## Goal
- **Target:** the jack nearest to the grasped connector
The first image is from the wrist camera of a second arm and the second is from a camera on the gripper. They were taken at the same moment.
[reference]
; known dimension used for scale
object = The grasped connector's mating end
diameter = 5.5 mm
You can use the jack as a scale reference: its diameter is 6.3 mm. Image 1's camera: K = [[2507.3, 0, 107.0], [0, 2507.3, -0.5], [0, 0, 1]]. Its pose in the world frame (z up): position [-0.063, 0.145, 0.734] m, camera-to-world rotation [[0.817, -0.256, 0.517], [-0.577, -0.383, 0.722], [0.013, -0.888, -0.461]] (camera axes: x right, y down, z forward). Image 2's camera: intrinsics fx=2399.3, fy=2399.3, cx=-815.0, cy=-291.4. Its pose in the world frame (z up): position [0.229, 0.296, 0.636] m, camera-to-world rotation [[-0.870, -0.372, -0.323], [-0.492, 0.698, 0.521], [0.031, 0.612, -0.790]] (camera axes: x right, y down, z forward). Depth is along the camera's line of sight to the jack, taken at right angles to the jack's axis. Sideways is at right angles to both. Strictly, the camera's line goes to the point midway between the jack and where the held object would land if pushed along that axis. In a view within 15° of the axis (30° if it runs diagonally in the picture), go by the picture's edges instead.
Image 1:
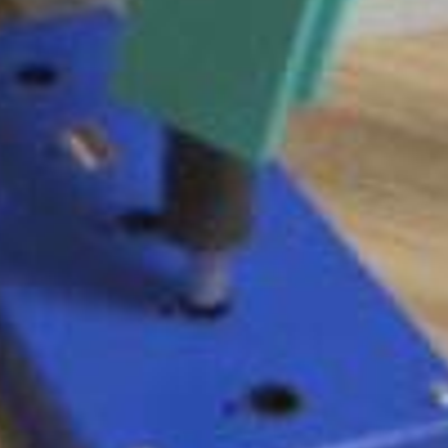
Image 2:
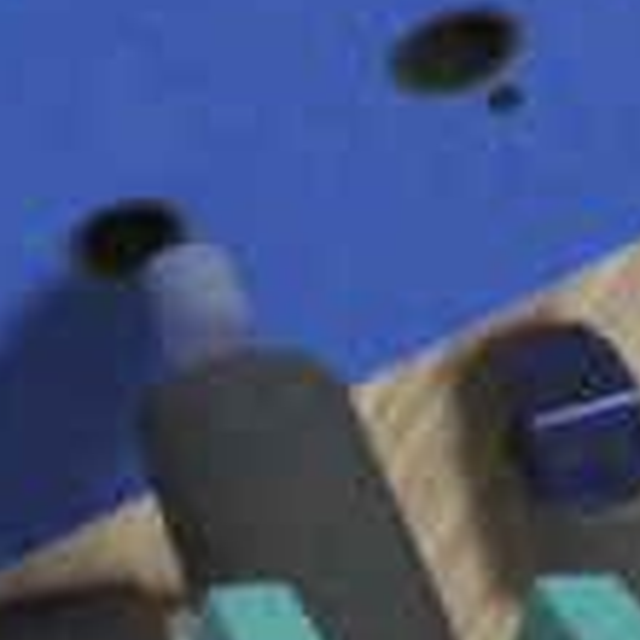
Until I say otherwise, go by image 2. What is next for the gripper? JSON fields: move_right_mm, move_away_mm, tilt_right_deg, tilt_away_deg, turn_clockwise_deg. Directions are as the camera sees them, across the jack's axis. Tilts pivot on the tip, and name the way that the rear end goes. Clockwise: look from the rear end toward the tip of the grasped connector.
{"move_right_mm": -2.3, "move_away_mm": -0.3, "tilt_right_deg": 2, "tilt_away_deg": 0, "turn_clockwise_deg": 0}
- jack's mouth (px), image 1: (204, 305)
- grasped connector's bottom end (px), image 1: (204, 298)
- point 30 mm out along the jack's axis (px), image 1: (211, 116)
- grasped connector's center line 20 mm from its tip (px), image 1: (208, 170)
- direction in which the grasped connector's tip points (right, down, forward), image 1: [-0.01, 0.90, 0.43]
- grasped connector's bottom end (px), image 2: (179, 262)
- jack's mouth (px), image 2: (126, 238)
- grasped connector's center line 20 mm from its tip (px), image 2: (292, 548)
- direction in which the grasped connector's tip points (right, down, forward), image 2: [0.00, -0.63, 0.78]
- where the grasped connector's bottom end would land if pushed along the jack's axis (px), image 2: (164, 228)
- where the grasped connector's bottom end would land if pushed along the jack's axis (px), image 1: (203, 315)
